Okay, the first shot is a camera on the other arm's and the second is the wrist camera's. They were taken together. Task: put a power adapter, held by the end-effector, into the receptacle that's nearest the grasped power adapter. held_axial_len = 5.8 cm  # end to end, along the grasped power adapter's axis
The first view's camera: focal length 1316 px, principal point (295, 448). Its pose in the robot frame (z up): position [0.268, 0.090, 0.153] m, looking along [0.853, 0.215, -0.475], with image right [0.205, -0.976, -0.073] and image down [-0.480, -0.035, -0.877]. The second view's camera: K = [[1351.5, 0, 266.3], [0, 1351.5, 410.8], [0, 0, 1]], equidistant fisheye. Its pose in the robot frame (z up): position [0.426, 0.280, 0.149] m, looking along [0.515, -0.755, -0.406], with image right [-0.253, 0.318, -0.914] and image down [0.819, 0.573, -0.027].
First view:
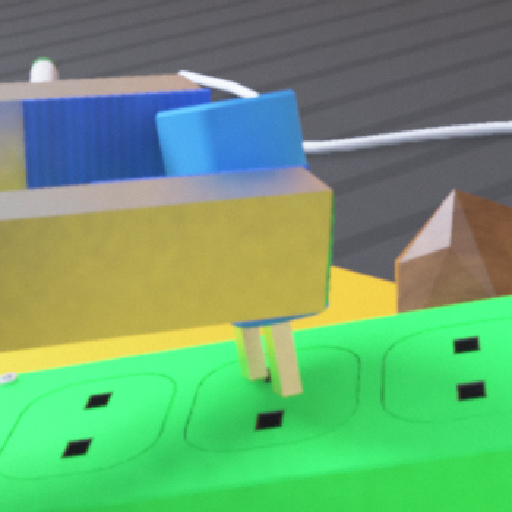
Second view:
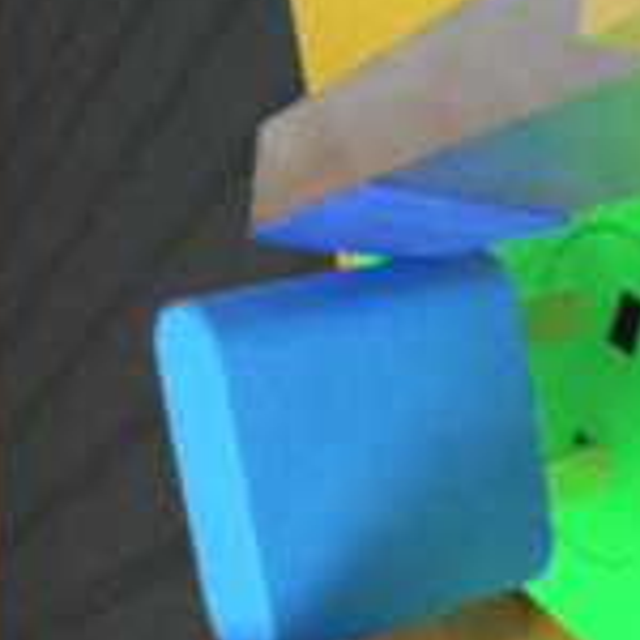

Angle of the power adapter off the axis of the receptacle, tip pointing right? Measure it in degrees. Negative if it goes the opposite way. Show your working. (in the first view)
Tip at (271, 385)
50 mm back along its center line: (228, 142)
If it were straight, that would be at (217, 152)
The difference has a component of 12.7 px right
At about 5.14 px/mm, that's 12.7 / 5.14 = 2.5 mm
Its rear end leans asin(2.5 / 50) = 3° that way, so its tip points left
Answer: -3
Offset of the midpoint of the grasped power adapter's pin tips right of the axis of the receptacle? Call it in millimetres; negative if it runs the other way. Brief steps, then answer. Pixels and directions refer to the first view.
Tip at (271, 385), receptacle at (274, 395)
Gap along the axis ≈ 2.9 mm
Pushed straight in, it lands at (273, 398)
Its miss has a component of 0.8 px left
Scale that way ≈ 4.77 px/mm
Offset = 0.8 / 4.77 = 0.2 mm
Answer: -0.2
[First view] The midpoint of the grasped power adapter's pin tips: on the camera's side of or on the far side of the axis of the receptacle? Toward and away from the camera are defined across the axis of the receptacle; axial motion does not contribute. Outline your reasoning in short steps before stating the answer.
The first view: tip at (271, 385), receptacle at (274, 395)
The second view: tip at (591, 387), receptacle at (603, 395)
Let g be the gap along the axis, d the offset away from the first view's camera, and s the offset to the right in the first view
s ≈ -0.2 mm
In the first view it looks 2.2 mm out along the axis: 0.91 g + 0.42 d = 2.2
In the second view it looks -1.1 mm across the axis (down is positive): 0.95 d - 0.3 s = -1.1
Solving: g = 3.0 mm, d = -1.2 mm
Answer: Camera's side
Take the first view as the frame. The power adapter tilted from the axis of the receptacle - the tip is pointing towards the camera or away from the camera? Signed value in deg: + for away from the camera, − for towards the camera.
-12
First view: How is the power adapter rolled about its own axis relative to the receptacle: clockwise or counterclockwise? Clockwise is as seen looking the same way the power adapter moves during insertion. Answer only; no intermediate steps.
Counterclockwise
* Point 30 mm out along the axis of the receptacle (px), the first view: (243, 262)
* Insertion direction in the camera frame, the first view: [0.20, 0.87, 0.46]
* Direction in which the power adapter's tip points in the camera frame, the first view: [0.17, 0.95, 0.26]
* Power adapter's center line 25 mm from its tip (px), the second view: (441, 428)
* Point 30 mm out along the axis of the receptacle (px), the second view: (434, 400)
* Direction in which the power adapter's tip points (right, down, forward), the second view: [0.89, -0.22, 0.40]
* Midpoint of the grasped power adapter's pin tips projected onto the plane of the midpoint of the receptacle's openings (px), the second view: (606, 387)
